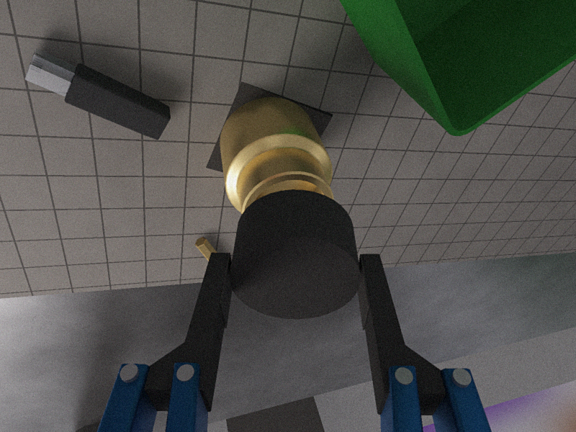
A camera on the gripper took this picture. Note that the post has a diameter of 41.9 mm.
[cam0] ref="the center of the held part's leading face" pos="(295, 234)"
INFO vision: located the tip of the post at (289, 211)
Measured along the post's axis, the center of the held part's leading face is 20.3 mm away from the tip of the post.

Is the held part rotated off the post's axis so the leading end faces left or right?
right
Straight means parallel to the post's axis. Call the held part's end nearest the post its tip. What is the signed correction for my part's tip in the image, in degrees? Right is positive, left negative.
-12°
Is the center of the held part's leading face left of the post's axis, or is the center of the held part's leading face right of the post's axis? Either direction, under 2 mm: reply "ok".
ok
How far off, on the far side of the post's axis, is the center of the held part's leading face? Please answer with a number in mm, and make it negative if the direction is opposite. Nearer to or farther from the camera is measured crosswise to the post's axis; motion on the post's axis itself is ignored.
-5.6
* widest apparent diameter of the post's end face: 90 px
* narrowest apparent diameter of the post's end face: 66 px
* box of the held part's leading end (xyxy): [237, 189, 353, 271]
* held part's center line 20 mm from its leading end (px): (294, 273)
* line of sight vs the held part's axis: 45 degrees
